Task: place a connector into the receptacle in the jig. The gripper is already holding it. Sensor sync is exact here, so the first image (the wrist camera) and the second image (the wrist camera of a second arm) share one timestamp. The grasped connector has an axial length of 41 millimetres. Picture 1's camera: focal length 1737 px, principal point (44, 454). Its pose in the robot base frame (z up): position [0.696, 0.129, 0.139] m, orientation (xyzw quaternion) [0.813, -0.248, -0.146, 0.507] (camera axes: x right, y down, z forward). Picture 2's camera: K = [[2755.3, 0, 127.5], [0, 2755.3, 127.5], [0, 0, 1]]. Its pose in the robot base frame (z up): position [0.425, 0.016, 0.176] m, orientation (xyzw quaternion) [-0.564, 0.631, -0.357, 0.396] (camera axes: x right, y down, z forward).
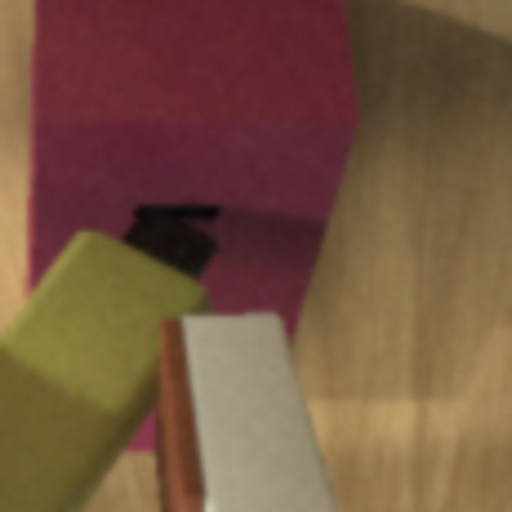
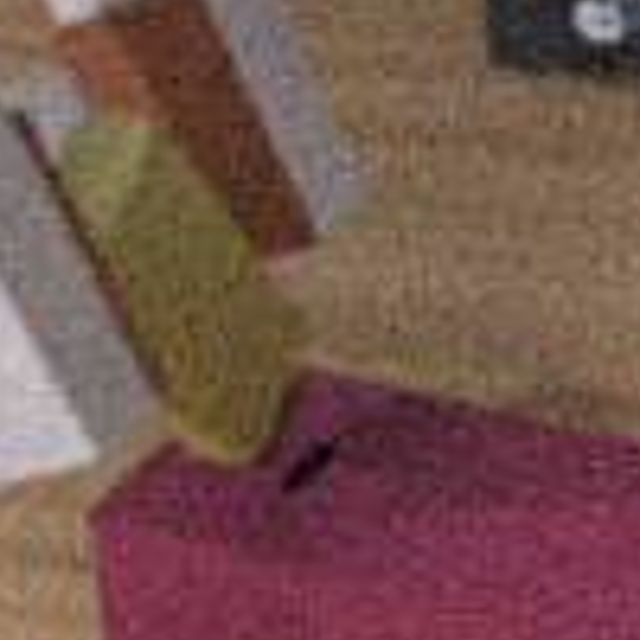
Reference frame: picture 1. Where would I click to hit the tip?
(182, 228)

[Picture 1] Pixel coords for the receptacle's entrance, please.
(176, 212)

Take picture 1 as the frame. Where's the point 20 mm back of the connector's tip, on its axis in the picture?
(71, 379)

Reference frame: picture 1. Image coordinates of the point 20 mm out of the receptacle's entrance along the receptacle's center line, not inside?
(187, 392)

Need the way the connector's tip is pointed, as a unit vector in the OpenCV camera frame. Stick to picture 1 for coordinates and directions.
[0.53, -0.74, 0.41]

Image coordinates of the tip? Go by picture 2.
(276, 422)

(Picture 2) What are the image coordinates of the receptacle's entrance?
(308, 467)

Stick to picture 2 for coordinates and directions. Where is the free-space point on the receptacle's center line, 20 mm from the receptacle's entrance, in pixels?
(292, 268)

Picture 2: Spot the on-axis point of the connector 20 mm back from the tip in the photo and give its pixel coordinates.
(191, 314)

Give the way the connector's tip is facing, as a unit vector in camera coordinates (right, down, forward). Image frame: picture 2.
[0.39, 0.53, 0.75]

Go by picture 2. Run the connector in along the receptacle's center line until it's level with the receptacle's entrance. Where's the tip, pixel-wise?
(279, 459)

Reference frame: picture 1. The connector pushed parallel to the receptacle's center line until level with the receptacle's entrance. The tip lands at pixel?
(180, 194)

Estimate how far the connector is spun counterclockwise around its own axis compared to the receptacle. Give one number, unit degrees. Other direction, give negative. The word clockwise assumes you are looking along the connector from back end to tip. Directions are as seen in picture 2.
+1

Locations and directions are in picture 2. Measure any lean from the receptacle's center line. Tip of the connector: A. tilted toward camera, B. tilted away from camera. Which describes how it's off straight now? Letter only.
B

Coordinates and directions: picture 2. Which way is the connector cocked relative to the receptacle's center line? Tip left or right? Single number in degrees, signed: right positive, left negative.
+18

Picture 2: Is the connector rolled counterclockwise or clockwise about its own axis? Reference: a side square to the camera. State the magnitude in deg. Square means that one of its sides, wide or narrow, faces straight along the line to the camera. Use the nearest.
Hard to tell from this view: somewhere between 12° counterclockwise and 42° counterclockwise. A closer look or another angle would help.

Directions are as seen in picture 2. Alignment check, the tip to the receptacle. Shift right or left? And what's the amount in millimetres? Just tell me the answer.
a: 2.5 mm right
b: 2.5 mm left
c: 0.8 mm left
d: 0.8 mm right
a

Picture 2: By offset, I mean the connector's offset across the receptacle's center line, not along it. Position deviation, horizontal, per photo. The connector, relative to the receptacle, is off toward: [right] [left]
Left

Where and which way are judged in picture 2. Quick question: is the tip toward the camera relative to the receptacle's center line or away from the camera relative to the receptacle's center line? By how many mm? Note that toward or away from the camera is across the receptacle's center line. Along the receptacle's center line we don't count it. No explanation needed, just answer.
1.6 mm away

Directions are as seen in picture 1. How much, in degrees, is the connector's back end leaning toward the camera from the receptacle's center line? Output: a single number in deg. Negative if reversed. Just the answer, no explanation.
+7
